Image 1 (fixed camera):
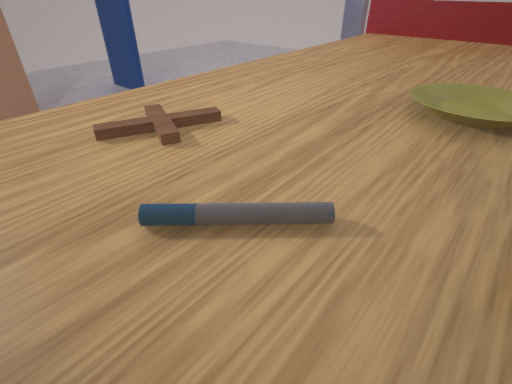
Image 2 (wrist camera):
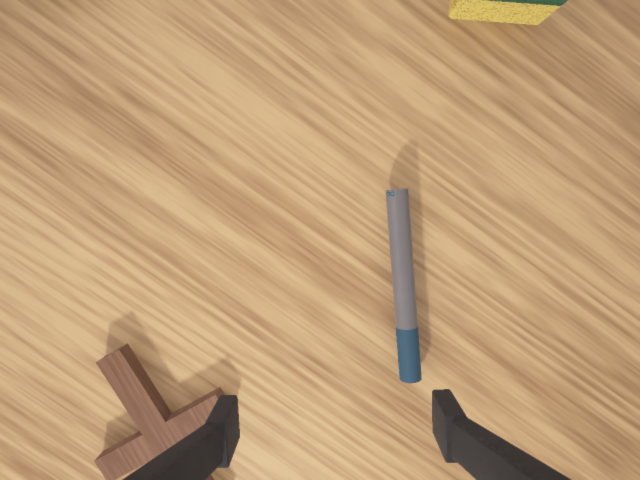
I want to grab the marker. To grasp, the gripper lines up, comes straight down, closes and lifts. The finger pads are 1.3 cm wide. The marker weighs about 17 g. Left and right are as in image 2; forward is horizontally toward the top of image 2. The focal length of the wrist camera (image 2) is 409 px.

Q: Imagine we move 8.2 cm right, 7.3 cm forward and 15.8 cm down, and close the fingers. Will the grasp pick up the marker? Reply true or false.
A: false

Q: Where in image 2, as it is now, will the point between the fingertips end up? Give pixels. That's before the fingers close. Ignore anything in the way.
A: (448, 200)

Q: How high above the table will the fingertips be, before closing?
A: 0.5 cm

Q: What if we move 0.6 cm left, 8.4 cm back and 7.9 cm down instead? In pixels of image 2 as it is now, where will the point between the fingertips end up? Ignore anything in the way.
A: (322, 479)
